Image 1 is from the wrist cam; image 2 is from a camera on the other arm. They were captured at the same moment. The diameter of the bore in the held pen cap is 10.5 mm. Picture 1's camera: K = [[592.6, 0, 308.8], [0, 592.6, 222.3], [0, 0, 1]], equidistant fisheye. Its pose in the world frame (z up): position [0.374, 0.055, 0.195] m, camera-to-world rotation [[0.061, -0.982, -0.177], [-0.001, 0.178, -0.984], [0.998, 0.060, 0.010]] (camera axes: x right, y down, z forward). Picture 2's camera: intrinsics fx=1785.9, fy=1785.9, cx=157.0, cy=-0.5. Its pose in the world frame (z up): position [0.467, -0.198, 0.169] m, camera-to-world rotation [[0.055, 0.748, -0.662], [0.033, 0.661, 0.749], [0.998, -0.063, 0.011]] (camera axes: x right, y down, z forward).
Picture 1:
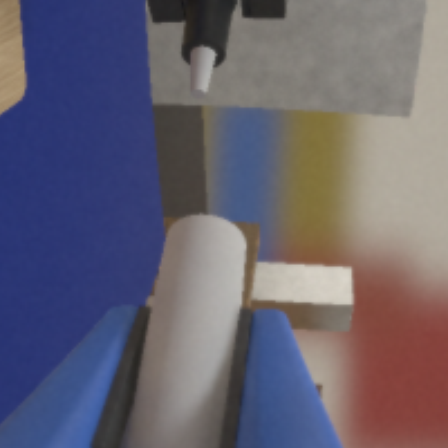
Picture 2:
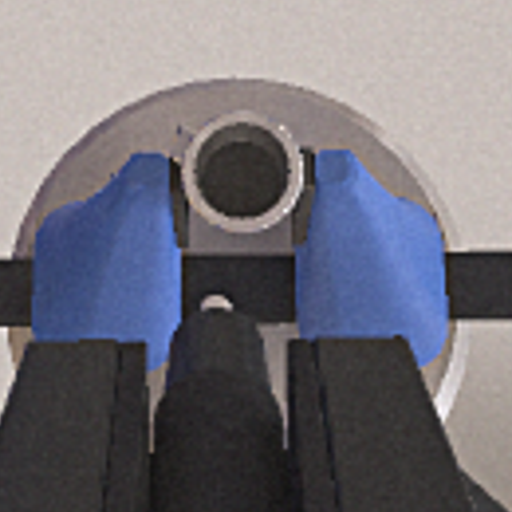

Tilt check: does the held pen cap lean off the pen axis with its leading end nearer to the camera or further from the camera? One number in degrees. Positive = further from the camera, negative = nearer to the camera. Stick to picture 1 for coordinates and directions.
20.4
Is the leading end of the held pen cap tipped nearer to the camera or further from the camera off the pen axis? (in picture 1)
further
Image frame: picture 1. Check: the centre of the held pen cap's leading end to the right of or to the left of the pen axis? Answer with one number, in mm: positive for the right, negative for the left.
4
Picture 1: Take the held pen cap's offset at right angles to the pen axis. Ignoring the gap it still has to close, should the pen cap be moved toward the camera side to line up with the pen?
Yes
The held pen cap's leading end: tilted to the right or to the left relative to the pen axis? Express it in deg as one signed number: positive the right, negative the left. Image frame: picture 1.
3.5
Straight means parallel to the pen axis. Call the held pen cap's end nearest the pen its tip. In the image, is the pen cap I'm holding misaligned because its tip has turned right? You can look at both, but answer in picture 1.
Yes
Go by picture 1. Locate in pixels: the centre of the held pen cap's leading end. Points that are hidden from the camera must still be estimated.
[206, 242]
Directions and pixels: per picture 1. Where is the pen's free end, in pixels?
[197, 94]
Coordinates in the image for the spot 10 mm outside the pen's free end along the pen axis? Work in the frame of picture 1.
[192, 139]
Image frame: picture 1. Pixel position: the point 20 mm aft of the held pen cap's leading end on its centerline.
[192, 342]
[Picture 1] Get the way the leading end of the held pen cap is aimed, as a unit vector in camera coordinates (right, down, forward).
[-0.01, -0.70, 0.72]
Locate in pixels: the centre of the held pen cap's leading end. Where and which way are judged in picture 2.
[242, 170]
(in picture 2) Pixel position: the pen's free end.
[216, 309]
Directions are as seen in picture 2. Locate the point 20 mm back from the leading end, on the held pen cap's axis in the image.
[241, 176]
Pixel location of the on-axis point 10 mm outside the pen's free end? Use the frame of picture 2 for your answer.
[215, 270]
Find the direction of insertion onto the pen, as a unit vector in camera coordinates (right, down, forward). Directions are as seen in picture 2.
[-0.02, 0.23, -0.97]
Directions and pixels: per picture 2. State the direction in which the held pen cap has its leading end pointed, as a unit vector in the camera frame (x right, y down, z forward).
[-0.04, -0.13, -0.99]
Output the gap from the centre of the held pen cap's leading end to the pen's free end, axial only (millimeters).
27
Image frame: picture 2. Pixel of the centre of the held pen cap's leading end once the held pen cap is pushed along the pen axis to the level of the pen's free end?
[248, 263]
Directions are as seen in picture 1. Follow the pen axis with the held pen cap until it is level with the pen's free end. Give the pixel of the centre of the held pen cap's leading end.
[218, 108]
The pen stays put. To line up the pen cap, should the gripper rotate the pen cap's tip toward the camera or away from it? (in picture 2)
Rotate the tip 20.7° away from the camera.
